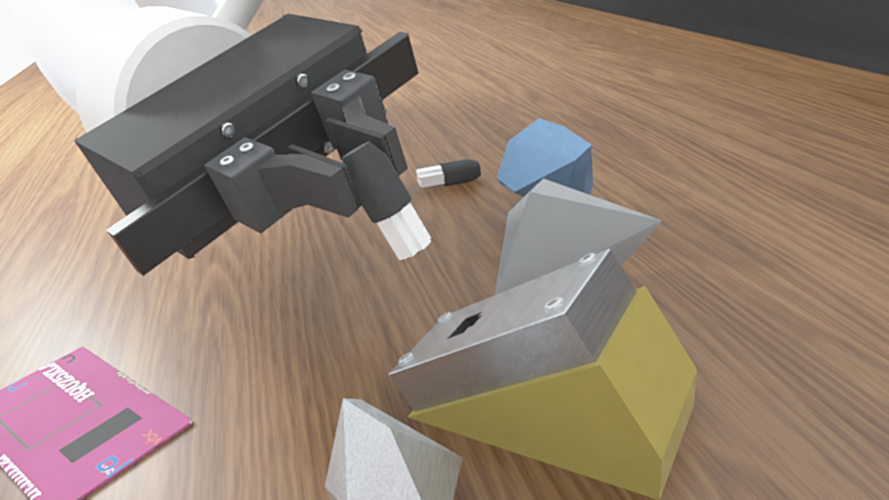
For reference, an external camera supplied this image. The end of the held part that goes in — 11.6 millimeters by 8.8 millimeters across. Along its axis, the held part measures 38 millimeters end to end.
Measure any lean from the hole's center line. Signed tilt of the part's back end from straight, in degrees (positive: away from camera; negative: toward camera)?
-8°
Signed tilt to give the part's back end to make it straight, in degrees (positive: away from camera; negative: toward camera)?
+8°
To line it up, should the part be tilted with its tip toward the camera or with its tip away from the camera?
Tilt it 8° with its tip toward the camera.
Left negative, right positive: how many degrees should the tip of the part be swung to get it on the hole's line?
3°
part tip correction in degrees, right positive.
3
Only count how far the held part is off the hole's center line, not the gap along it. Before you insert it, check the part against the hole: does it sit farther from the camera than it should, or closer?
Farther
